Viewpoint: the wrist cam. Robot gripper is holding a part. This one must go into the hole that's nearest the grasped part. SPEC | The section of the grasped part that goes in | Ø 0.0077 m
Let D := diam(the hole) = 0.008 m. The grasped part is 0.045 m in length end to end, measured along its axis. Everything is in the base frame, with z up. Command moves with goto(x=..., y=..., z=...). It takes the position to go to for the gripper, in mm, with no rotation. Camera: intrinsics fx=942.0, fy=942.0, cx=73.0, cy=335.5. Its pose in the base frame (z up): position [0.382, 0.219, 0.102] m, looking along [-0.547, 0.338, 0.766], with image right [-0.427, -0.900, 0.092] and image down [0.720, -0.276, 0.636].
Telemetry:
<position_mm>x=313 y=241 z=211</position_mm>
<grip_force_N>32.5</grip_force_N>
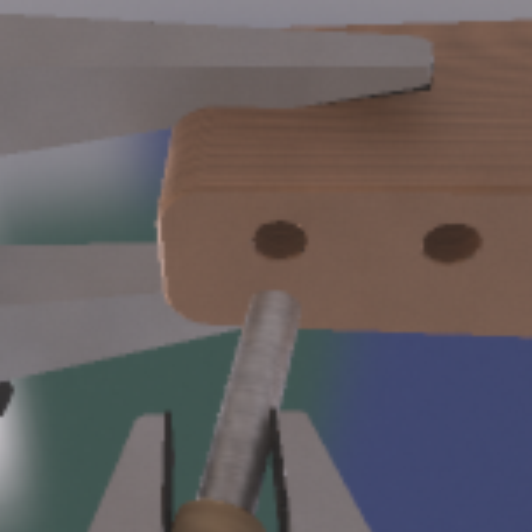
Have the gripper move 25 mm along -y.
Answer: goto(x=313, y=216, z=211)
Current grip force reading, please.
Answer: 32.5 N
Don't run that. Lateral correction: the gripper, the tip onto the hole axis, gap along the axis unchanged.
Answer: goto(x=313, y=241, z=207)
